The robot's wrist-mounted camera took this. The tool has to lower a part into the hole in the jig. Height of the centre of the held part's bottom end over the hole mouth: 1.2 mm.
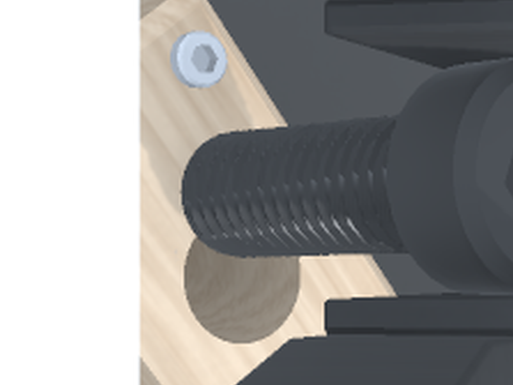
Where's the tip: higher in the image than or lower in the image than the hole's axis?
Higher
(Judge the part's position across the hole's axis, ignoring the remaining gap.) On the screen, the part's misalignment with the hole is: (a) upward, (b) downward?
(a) upward
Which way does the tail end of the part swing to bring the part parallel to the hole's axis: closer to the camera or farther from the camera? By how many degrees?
1° closer
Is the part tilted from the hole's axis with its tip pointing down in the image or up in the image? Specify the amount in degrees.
1° down
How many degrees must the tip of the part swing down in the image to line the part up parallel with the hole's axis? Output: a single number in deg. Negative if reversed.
-1
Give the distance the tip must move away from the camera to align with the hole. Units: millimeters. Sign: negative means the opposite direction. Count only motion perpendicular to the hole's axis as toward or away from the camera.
+1.8
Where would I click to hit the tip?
(233, 194)
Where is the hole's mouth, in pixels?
(243, 276)
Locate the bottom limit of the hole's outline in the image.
(244, 343)
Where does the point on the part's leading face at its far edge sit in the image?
(285, 195)
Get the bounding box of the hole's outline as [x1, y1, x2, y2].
[183, 209, 300, 343]
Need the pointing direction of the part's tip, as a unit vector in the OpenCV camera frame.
[-0.75, 0.01, 0.66]
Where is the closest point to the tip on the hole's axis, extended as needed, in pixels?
(250, 276)
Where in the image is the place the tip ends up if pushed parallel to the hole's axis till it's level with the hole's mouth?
(227, 194)
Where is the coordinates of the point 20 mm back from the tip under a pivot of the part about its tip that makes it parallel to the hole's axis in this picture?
(363, 190)
